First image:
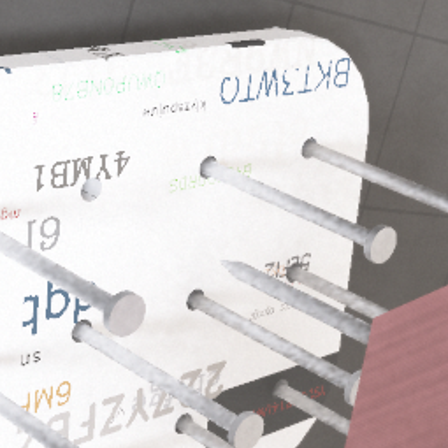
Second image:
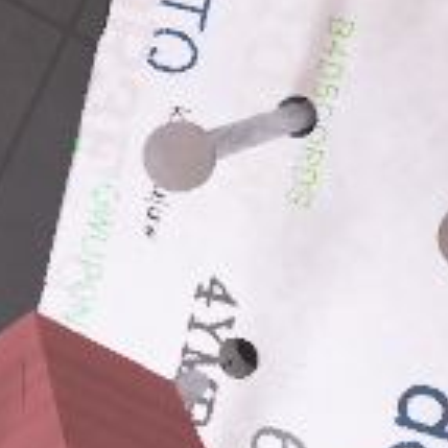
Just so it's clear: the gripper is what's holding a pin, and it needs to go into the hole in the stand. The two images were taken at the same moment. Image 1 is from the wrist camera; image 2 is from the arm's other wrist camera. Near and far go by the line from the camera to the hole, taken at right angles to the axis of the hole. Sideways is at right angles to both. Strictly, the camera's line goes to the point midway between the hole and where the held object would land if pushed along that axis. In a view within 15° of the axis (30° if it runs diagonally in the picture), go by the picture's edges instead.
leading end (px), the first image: (220, 261)
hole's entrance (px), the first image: (91, 189)
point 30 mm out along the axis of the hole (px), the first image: (271, 279)
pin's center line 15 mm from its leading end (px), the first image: (317, 309)
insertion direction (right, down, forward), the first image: [-0.71, -0.31, 0.63]
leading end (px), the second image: (206, 375)
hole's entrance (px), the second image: (238, 358)
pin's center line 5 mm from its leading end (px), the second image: (182, 390)
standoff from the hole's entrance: 19 mm
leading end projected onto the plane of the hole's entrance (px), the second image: (281, 328)
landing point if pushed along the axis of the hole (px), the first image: (110, 205)
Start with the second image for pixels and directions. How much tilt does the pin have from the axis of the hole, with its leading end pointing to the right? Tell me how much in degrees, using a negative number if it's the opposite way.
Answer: 1
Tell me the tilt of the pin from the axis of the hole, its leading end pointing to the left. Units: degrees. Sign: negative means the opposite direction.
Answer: -1
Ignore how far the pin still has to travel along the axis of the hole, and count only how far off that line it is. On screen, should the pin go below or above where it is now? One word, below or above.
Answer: below
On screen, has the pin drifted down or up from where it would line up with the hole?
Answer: Up
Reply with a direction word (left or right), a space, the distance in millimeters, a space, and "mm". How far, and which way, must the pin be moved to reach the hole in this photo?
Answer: left 3 mm
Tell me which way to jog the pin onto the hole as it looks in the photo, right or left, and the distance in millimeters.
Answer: Left, 3 millimeters
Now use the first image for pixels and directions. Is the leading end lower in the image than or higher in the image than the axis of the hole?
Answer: lower
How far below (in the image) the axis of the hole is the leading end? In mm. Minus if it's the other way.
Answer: 1
